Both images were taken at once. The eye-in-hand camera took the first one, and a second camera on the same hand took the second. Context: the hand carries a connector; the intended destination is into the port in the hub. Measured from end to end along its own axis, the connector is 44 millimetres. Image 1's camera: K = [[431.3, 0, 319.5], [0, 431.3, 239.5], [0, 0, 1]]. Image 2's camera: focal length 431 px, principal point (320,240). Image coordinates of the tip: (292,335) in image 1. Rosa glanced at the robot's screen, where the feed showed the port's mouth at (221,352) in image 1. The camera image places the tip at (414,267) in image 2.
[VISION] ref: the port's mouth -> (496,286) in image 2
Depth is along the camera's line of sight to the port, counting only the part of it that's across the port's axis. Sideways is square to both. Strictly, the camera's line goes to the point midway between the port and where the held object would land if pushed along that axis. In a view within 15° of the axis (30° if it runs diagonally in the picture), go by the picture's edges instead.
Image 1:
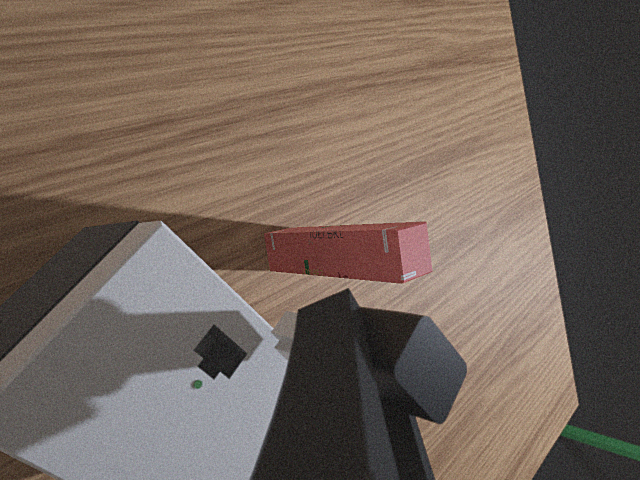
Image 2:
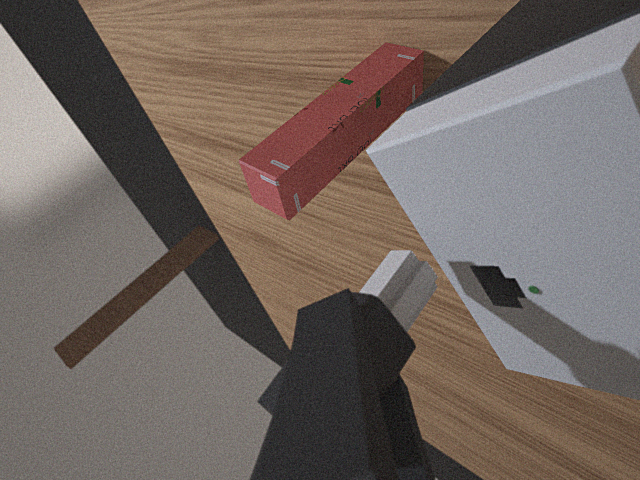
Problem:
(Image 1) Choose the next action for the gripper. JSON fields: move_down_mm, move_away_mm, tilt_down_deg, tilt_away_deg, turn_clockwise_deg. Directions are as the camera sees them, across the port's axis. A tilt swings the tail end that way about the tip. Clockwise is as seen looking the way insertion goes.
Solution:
{"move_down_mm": 9.2, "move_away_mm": -14.1, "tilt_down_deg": 1, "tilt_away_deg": 3, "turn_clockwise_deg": -1}
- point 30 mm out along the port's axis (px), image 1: (296,384)
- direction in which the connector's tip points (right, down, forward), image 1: [-0.60, 0.04, 0.80]
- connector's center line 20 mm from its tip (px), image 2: (366,335)
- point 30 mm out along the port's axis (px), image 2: (422,398)
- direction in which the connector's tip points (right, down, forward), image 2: [0.60, -0.69, 0.41]
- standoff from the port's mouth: 6 mm
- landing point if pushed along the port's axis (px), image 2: (427,251)
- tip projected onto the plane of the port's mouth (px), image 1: (280,332)
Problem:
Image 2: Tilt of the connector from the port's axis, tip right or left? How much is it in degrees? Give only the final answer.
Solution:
left, 3°
